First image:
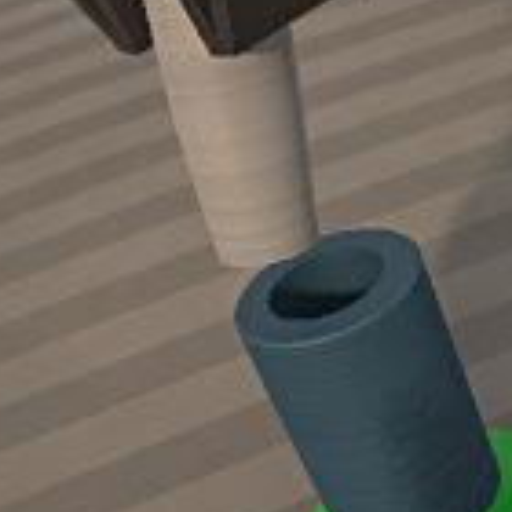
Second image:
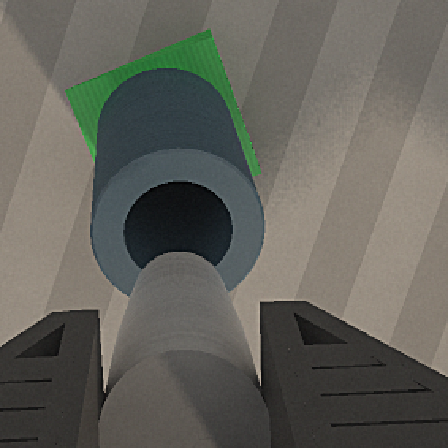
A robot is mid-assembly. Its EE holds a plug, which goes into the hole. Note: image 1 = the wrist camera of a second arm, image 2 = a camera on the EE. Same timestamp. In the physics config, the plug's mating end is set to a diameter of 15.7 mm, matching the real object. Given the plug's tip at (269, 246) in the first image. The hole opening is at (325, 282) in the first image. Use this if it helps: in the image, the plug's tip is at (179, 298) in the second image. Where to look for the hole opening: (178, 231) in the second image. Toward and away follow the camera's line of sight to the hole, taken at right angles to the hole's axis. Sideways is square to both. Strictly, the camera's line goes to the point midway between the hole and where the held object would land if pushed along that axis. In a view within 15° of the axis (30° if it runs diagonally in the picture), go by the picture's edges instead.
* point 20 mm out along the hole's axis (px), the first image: (270, 148)
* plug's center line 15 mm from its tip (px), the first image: (243, 129)
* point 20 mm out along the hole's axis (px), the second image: (189, 312)
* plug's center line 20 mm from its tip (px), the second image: (181, 364)
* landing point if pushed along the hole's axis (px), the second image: (175, 263)
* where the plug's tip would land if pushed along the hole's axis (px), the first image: (294, 304)
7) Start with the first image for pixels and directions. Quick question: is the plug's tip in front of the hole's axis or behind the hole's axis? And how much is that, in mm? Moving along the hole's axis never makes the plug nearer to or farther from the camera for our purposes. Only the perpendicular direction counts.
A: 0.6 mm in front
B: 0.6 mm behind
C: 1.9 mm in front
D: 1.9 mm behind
C
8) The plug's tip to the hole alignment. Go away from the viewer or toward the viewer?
away
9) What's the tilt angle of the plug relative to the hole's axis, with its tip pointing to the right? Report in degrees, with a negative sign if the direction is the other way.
-9
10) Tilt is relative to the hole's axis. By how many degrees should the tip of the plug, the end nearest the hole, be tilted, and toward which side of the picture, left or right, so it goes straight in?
9° to the right
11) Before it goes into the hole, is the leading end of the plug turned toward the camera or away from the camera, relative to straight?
toward
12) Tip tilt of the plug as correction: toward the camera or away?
As correction, the tip should be tilted 8° away from the camera.
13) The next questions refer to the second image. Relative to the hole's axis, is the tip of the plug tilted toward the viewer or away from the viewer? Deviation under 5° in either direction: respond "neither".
away
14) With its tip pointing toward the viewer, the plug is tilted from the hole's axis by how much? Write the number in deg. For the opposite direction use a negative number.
-12
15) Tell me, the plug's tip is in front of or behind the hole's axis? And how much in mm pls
5.0 mm behind
